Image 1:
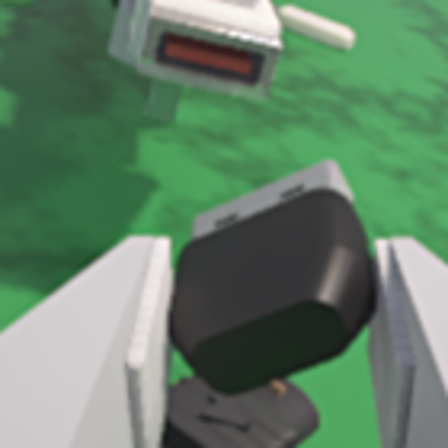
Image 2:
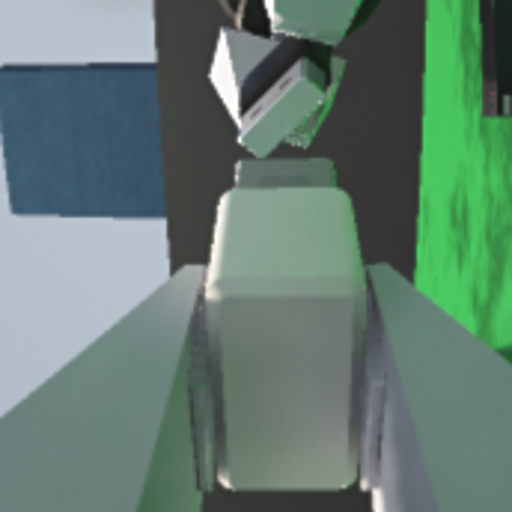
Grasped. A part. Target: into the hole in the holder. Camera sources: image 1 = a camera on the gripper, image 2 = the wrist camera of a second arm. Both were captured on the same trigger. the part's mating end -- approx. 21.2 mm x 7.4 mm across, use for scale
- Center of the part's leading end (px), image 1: (271, 210)
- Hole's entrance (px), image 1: (209, 59)
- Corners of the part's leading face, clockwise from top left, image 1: (189, 218), (332, 156), (355, 201), (214, 260)
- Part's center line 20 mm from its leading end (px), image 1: (271, 293)
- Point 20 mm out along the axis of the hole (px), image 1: (217, 96)
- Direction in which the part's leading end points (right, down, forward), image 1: [0.02, -0.32, 0.95]
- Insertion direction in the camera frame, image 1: [-0.12, -0.32, 0.94]
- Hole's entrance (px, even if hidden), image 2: (285, 244)
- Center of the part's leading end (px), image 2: (282, 119)
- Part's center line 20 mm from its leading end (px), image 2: (285, 78)
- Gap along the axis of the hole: 61.9 mm
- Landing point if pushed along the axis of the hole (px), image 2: (281, 268)
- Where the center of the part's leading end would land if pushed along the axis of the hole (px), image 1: (229, 61)

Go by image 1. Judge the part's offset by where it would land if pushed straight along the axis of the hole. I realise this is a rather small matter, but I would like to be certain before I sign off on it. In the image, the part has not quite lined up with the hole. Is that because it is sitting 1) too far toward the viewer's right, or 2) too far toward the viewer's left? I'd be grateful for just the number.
1

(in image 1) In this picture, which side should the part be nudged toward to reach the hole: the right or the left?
It should be nudged toward the left.

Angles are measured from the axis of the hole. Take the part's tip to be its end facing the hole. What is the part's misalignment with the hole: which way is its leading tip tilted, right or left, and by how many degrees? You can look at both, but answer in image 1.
Right, 8 degrees

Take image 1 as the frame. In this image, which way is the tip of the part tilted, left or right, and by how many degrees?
Right, 8 degrees

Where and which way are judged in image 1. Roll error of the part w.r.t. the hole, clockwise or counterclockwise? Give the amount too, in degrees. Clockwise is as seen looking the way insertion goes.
42° counterclockwise

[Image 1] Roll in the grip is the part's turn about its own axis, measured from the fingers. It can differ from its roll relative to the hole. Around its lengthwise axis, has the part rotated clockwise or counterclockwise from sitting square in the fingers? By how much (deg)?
27° counterclockwise

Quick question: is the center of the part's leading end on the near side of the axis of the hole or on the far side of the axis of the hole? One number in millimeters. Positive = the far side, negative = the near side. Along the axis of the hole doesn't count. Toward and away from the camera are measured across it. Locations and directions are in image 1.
1.3

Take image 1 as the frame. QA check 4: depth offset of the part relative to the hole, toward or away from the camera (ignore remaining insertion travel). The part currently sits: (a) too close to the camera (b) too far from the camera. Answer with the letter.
b

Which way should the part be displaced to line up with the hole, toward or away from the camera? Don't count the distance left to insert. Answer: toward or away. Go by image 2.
toward

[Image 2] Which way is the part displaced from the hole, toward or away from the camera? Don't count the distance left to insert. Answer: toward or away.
away
